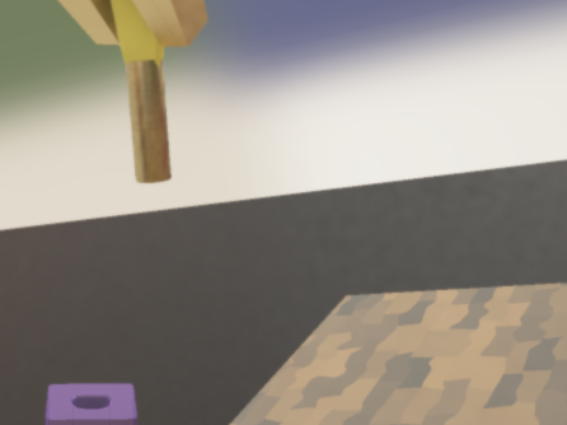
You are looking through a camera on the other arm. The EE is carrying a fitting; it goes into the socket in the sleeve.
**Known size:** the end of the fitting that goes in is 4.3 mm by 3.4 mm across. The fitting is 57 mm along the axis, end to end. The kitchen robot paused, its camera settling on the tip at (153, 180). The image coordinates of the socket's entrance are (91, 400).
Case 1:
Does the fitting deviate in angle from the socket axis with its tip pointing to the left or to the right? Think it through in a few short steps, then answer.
Tip at (153, 180)
10 mm back along its center line: (146, 95)
If it were straight, that would be at (154, 95)
The difference has a component of 7.8 px to the left
At about 8.56 px/mm, that's 7.8 / 8.56 = 0.9 mm
Its tail end leans asin(0.9 / 10) = 5° that way, so its tip points to the right
Final answer: Right

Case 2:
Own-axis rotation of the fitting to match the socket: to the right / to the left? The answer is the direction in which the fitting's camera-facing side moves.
Right

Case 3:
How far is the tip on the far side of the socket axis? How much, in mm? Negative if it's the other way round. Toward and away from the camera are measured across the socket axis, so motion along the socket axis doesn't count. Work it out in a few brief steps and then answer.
Tip at (153, 180), socket at (91, 400)
Gap along the axis ≈ 28.1 mm
Pushed straight in, it lands at (150, 396)
Its miss has a component of 4.1 px further from the camera
Scale that way ≈ 3.15 px/mm
Offset = 4.1 / 3.15 = 1.3 mm
Final answer: 1.3

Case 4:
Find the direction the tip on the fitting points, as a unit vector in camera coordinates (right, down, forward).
[0.09, 0.96, 0.27]

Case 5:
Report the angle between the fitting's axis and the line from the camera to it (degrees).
80

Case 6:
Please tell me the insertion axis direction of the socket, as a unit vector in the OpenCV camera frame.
[0.00, 0.96, 0.29]
